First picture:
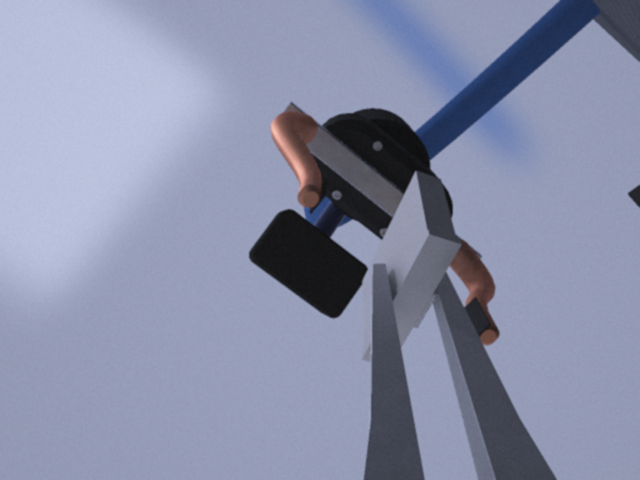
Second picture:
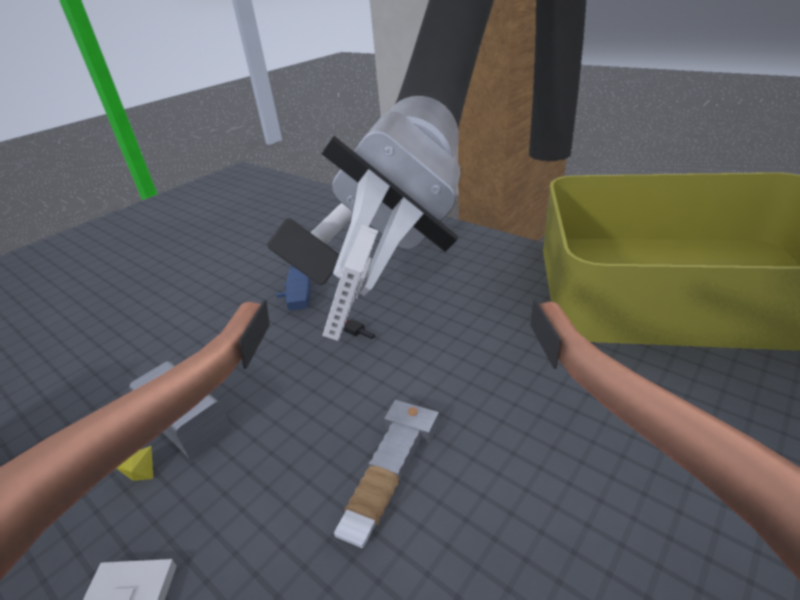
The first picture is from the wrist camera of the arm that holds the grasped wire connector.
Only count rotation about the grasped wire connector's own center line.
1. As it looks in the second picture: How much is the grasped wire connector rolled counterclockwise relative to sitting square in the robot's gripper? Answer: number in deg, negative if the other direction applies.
19
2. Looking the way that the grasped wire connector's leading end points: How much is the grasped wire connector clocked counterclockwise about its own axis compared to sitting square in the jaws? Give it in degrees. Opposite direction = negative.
-19
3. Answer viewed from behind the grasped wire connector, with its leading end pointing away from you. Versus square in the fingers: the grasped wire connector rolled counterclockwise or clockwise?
Clockwise
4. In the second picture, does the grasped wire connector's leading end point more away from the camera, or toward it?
Toward
